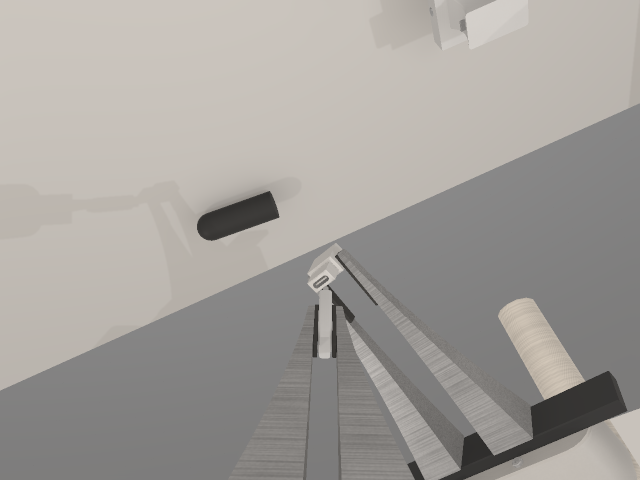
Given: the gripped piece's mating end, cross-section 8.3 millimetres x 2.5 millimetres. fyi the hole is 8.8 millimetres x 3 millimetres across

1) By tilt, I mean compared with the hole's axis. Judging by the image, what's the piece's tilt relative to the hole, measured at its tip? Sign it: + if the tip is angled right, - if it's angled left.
-9°
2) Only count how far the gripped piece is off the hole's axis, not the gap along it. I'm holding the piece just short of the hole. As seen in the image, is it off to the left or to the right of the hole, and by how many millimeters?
To the right, 4.1 mm
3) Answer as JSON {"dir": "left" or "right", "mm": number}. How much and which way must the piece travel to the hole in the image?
{"dir": "left", "mm": 4.1}
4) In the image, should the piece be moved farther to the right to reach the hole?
No
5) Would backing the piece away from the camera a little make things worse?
Yes
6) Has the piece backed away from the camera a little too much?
Yes
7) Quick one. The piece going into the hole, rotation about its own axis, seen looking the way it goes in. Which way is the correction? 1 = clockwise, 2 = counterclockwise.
1
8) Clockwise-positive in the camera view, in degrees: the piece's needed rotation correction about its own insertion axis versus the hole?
45°
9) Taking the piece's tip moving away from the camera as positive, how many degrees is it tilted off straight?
10°
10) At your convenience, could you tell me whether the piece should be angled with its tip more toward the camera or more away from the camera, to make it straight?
Toward
